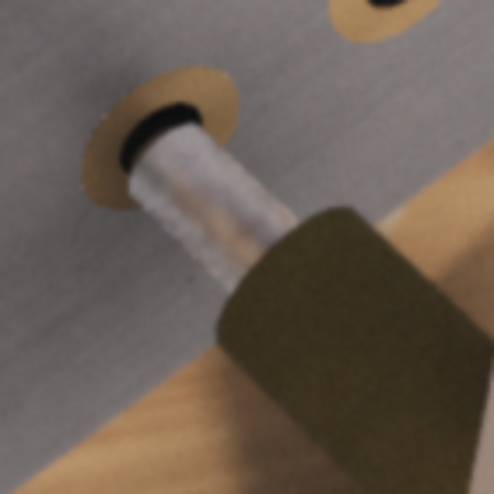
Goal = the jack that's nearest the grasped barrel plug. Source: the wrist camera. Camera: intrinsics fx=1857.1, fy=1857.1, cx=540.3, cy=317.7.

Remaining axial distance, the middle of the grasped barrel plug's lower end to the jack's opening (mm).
2.7 mm
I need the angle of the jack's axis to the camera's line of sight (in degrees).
55
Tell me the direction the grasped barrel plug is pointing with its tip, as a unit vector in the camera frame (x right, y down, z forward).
[-0.71, -0.66, 0.25]
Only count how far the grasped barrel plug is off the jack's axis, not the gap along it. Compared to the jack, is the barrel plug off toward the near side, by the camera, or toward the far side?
Toward the near side, 3.0 mm.
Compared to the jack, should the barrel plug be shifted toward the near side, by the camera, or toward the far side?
Toward the far side, 3.0 mm.
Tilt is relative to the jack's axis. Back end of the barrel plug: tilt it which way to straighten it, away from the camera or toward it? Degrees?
Toward the camera, 8°
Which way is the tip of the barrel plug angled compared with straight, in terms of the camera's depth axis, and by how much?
Toward the camera, 8°
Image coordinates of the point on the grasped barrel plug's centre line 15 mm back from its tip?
(338, 327)
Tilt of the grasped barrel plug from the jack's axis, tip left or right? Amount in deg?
5° left
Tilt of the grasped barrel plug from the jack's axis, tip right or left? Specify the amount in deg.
5° left
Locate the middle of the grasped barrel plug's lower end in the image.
(157, 153)
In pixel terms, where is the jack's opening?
(161, 139)
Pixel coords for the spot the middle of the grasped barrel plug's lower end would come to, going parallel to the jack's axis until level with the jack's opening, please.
(132, 124)
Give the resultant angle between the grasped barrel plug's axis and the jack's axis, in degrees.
10
